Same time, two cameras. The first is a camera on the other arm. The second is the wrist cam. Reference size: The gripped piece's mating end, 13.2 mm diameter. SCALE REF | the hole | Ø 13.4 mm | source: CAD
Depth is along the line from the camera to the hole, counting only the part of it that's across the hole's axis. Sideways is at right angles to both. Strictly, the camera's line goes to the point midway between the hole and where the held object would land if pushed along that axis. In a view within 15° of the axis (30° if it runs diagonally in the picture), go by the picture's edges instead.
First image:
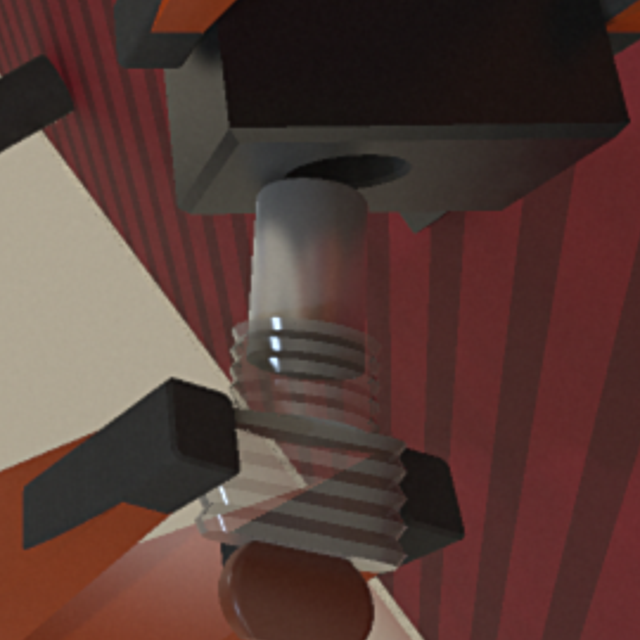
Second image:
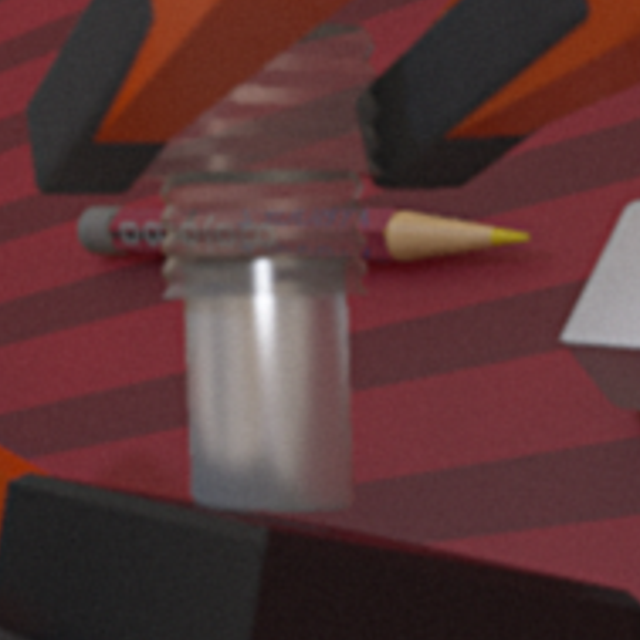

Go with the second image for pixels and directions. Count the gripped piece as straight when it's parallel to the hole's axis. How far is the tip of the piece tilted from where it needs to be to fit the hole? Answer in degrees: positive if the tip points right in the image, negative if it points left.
+11°
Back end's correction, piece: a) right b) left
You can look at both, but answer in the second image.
a
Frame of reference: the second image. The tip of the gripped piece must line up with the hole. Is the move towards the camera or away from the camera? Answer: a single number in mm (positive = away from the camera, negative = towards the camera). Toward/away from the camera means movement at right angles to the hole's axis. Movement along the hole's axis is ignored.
6
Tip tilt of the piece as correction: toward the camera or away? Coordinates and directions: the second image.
As correction, the tip should be tilted 5° toward the camera.
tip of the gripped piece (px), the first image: (311, 198)
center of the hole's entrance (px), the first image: (346, 173)
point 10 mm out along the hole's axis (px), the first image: (359, 253)
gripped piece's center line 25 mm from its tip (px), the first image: (303, 395)
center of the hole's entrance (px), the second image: (252, 515)
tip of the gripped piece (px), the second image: (272, 503)
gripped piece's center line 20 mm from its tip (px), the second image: (263, 278)
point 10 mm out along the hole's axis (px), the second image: (269, 408)
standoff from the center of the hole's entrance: 2 mm
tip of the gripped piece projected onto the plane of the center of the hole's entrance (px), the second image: (269, 521)
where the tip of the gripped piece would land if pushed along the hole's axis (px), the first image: (310, 186)
